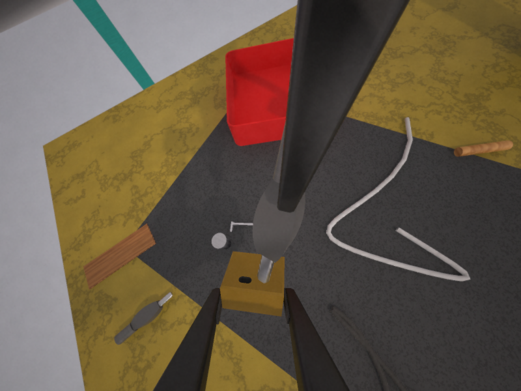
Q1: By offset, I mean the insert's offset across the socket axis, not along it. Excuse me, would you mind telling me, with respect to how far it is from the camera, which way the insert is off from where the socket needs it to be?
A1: Too near the camera
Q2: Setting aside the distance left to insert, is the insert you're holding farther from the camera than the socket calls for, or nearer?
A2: Nearer
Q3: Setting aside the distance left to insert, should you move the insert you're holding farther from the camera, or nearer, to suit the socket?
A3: Farther
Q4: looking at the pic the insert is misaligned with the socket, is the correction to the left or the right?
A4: to the left
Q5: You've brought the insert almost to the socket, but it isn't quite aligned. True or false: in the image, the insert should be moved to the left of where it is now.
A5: True
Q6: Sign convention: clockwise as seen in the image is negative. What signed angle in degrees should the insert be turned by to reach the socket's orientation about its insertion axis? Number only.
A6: 23.9
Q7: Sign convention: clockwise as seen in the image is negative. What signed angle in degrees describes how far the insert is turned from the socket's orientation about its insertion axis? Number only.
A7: -23.9
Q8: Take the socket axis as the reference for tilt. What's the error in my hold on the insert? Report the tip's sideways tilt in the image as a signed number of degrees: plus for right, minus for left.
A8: -9.1°
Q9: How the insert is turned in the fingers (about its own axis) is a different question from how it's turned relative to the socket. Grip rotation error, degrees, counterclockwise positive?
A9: -23.9°
